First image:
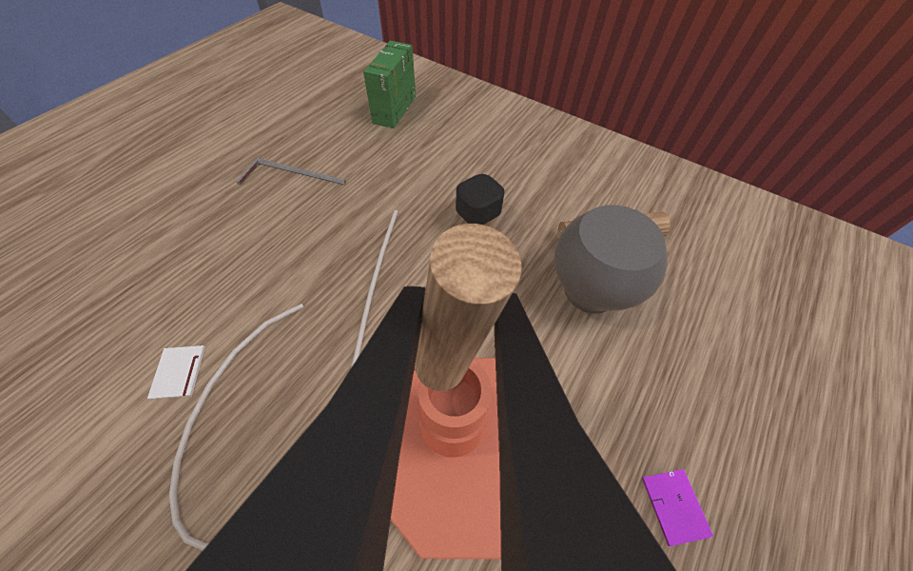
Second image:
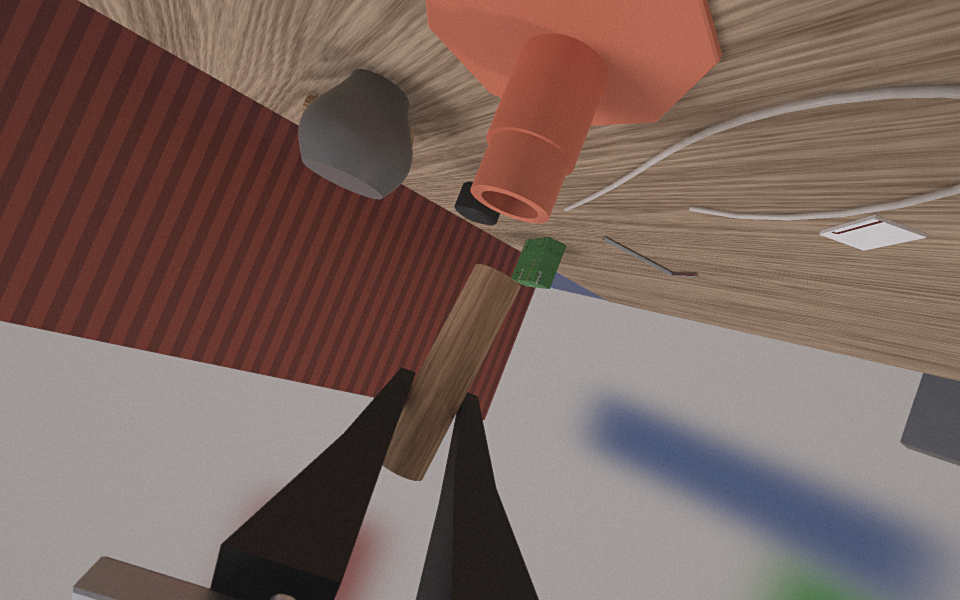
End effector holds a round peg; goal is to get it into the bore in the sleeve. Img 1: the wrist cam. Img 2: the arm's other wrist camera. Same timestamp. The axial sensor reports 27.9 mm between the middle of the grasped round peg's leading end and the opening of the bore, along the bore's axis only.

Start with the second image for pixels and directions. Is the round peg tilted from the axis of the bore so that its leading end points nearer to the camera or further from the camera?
Further

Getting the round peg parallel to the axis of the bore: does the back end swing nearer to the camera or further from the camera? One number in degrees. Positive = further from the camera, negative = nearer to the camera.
6

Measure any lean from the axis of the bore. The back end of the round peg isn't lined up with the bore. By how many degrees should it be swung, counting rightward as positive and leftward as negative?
+6°

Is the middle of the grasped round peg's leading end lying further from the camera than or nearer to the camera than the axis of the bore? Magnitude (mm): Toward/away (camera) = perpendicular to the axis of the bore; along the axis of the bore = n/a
Further, 0.4 mm

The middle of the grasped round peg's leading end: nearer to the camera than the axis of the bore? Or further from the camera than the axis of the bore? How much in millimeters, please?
Further, 0.4 mm
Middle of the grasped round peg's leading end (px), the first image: [440, 365]
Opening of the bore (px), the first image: [454, 389]
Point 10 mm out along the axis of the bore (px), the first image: [455, 381]
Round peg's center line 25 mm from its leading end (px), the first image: [447, 344]
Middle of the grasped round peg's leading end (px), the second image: [497, 276]
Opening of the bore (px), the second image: [509, 205]
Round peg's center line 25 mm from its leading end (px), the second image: [468, 333]
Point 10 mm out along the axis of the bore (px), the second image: [500, 228]
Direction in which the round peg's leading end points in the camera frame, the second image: [0.46, -0.88, 0.15]
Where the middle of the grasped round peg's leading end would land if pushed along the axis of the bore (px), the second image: [523, 211]
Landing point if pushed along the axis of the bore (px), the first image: [441, 388]
